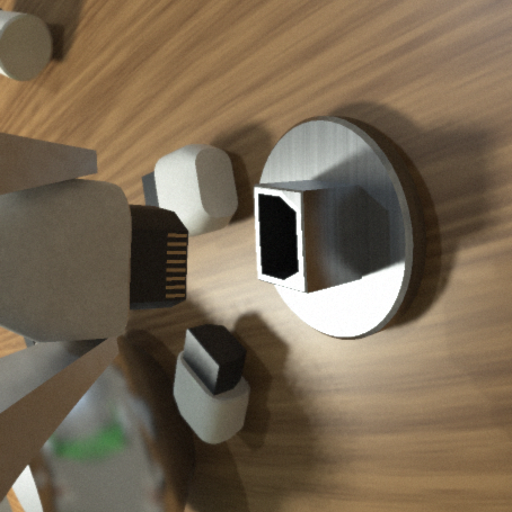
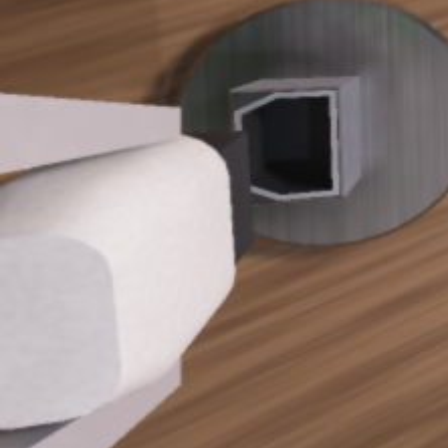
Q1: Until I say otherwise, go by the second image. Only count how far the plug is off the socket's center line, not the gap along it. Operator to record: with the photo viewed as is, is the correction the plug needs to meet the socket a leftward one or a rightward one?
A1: Rightward

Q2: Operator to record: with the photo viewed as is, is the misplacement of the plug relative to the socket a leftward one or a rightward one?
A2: Leftward

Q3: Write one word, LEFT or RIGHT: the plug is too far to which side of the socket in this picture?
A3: LEFT

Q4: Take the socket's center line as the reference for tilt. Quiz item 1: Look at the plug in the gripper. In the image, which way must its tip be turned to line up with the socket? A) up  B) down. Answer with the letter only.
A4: B

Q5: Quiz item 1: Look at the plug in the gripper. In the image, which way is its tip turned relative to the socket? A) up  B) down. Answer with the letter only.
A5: A

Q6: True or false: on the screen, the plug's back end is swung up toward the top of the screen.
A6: False

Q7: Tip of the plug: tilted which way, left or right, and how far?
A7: 2° to the right
